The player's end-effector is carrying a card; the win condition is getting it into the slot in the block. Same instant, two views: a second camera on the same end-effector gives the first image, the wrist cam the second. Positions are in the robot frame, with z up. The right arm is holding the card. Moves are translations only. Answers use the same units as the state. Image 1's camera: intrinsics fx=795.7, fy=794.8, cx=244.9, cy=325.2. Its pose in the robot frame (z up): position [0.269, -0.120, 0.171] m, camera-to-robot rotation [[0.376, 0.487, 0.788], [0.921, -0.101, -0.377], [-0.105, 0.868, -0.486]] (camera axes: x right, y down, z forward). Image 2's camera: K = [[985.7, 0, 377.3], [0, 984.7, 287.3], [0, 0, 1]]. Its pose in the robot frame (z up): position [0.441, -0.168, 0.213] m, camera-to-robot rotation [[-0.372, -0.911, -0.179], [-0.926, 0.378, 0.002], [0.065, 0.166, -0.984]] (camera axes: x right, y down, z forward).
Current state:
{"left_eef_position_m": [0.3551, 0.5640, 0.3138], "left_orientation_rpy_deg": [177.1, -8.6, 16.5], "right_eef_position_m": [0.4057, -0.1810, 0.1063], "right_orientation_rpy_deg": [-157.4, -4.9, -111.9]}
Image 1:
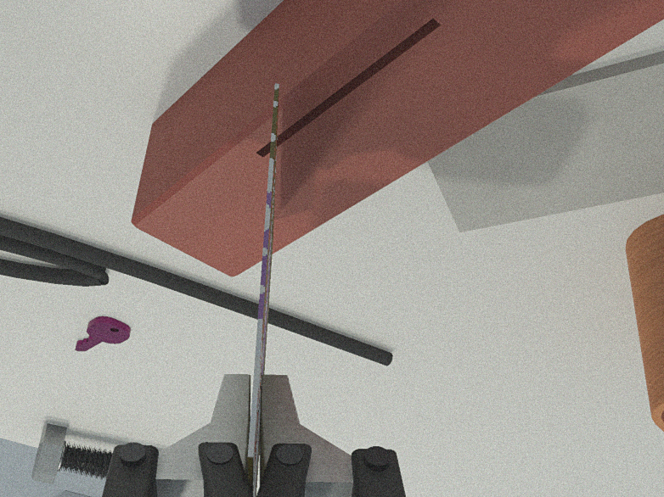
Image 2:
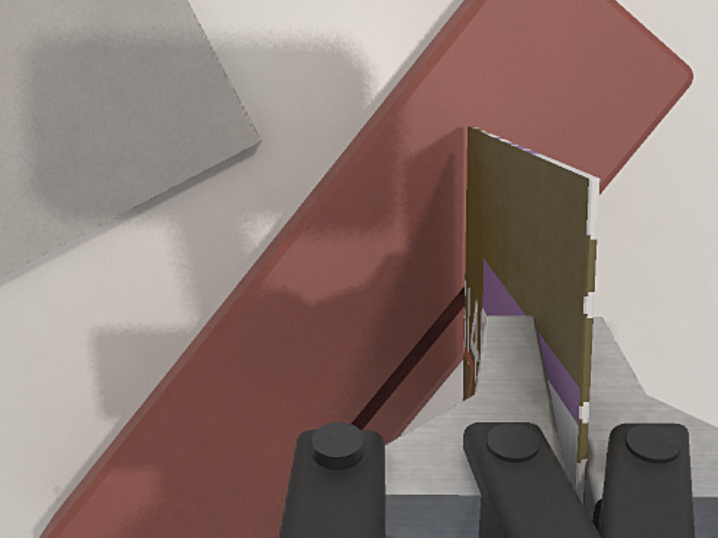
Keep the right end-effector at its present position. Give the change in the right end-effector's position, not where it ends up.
[0.0000, 0.0000, 0.0000]

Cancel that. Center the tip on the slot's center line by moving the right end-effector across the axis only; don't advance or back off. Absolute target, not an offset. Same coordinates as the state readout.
[0.3917, -0.1610, 0.1063]
